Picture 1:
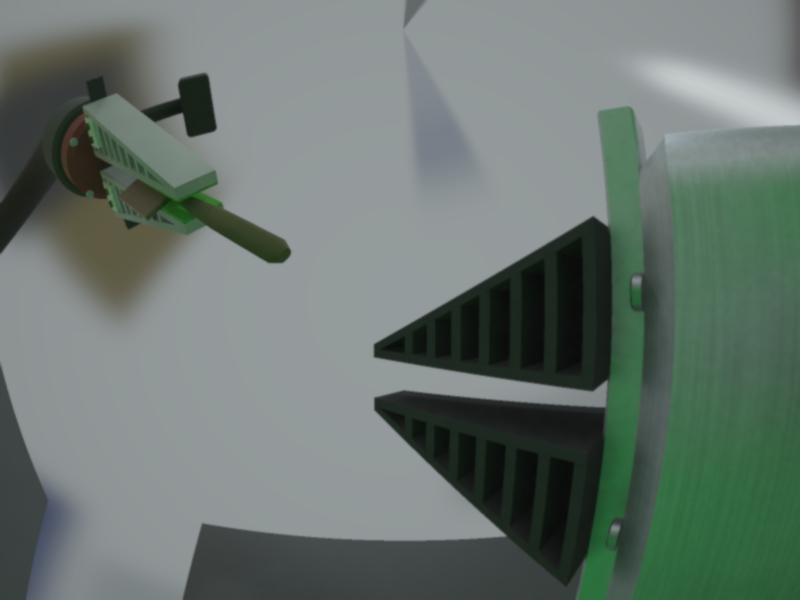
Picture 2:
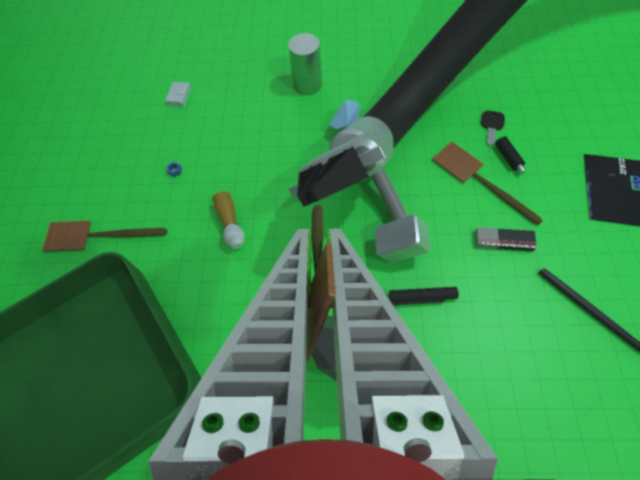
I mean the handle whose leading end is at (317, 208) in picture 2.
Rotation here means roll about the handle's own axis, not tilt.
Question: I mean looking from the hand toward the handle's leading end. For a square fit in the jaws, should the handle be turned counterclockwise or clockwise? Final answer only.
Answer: Counterclockwise
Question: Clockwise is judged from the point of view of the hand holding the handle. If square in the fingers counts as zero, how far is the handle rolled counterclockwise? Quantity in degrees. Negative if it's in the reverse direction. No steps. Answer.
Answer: -18.1
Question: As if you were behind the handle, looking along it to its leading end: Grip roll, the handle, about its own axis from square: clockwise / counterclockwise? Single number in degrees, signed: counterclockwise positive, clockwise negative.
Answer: -18.1
